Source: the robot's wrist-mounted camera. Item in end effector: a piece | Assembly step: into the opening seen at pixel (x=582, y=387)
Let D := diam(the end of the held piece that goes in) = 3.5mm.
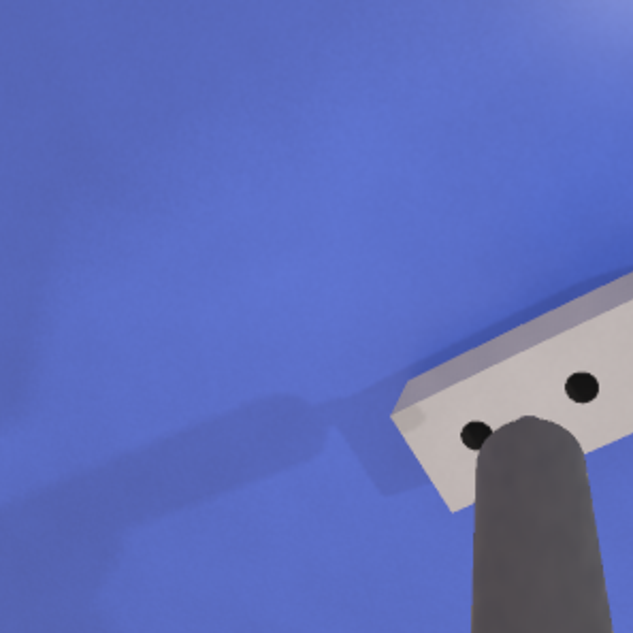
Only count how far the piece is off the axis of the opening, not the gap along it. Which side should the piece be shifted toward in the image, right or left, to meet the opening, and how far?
Right, 4.9 mm
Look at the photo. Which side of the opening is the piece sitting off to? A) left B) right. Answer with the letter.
A
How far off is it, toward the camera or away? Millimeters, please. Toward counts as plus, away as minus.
+0.7 mm
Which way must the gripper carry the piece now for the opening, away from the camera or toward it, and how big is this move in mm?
Away from the camera, 0.7 mm.
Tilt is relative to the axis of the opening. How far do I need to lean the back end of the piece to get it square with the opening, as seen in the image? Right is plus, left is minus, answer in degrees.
-7°
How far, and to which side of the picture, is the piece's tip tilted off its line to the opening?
7° to the left
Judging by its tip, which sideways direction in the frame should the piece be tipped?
Right
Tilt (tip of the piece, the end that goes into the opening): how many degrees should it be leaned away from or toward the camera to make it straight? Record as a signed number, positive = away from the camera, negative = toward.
-2°
